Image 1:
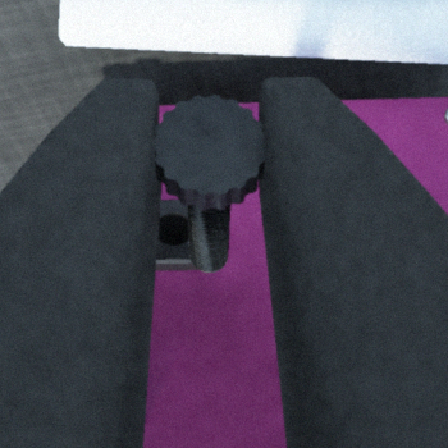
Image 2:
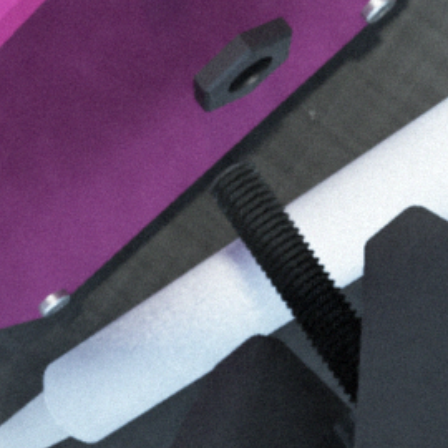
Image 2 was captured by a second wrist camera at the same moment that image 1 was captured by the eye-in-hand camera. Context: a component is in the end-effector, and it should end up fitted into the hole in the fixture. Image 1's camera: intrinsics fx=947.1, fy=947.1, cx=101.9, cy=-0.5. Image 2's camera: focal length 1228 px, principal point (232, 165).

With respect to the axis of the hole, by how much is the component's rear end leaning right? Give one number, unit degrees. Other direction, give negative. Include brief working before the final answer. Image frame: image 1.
Leading end at (209, 255)
20 mm back along its center line: (209, 177)
If it were straight, that would be at (206, 156)
The difference has a component of 1.1 px right
At about 9.07 px/mm, that's 1.1 / 9.07 = 0.1 mm
Its rear end leans asin(0.1 / 20) = 0° that way
Final answer: 0

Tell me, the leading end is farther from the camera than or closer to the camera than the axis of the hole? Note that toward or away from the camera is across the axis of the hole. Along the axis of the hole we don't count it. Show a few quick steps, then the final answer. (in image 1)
Image 1: leading end at (209, 255), hole at (173, 228)
Image 2: leading end at (230, 176), hole at (250, 74)
Let g be the gap along the axis, d the offset away from image 1's camera, and s the offset to the right in image 1
s ≈ 4.5 mm
In image 1 it looks -3.4 mm out along the axis: 0.55 g + 0.83 d - 0.02 s = -3.4
In image 2 it looks 6.0 mm out along the axis: 0.96 g + 0.26 d + 0.08 s = 6.0
Solving: g = 8.5 mm, d = -9.6 mm
Final answer: closer

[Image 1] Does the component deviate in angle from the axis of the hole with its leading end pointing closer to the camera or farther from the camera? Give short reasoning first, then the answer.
If it were straight, the component would be seen about 32° from end-on
It's seen about 24° from end-on
Its rear end leans 32 - 24 = 8° closer to the camera, so its leading end points farther from the camera
Final answer: farther
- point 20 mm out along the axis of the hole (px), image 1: (167, 138)
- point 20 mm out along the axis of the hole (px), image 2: (378, 236)
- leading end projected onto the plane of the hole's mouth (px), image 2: (175, 104)
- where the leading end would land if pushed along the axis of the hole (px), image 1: (209, 290)
